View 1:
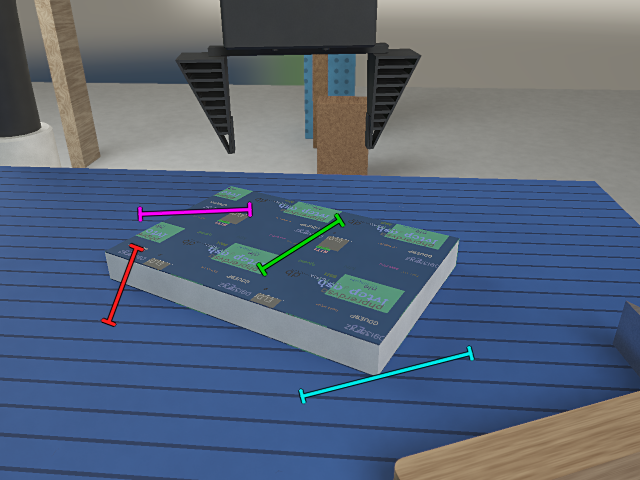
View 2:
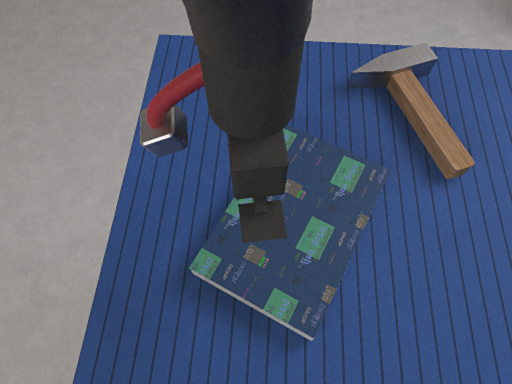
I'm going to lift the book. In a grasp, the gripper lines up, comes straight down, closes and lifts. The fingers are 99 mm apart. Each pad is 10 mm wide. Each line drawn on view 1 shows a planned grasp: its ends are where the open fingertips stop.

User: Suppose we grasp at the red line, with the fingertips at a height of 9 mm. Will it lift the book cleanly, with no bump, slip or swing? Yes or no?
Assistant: No
